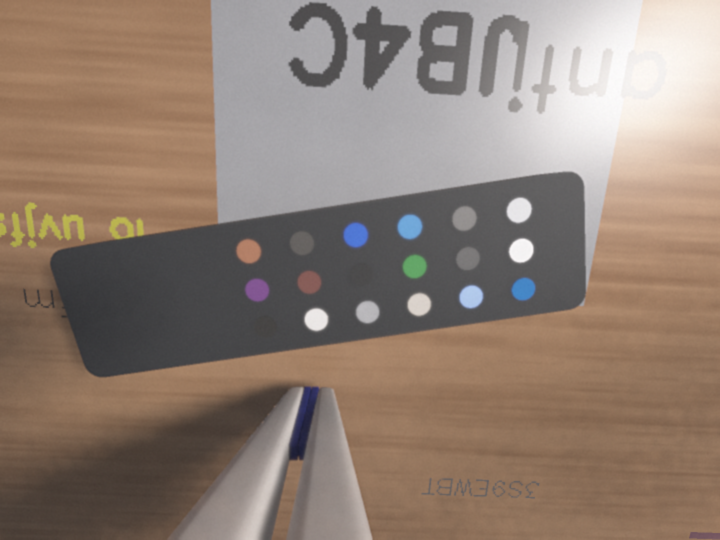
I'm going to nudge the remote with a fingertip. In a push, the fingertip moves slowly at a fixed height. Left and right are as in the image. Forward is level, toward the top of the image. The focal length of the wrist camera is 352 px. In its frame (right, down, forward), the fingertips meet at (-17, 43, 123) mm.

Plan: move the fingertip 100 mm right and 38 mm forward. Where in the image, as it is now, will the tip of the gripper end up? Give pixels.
(613, 286)

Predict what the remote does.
It slides along with almost no turn.
